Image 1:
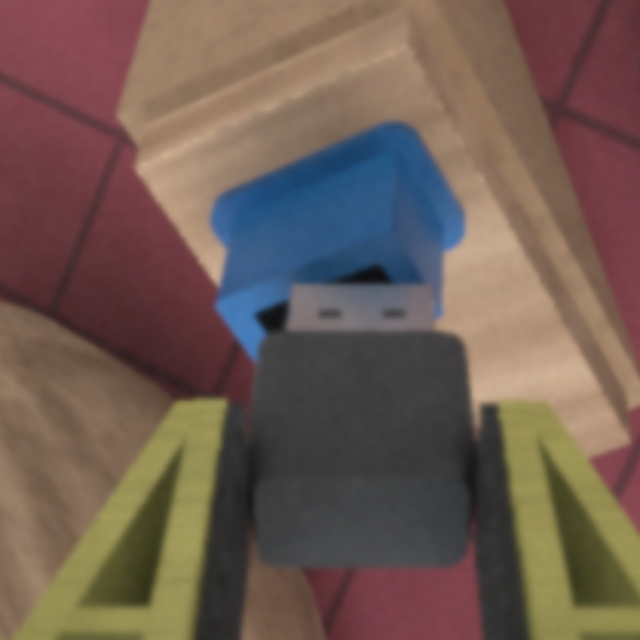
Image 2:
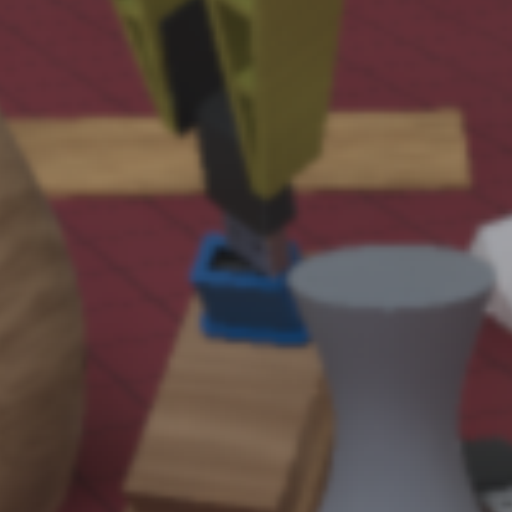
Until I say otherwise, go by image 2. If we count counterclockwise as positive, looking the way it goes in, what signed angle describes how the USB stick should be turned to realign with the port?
28°
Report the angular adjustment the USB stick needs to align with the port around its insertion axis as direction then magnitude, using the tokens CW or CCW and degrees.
CCW 28
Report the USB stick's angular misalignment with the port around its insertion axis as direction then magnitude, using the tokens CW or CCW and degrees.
CW 28
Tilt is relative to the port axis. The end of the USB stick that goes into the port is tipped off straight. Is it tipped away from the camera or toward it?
toward
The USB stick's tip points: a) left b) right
a
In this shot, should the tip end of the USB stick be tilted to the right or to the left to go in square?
It should be tilted to the right.
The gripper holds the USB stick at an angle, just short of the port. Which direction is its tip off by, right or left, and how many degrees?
Left, 10 degrees
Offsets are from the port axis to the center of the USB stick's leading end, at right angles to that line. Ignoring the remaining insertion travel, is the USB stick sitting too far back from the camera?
No.
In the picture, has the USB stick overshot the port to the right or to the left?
It has overshot to the right.
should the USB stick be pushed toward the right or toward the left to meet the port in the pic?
toward the left
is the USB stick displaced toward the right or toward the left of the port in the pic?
toward the right
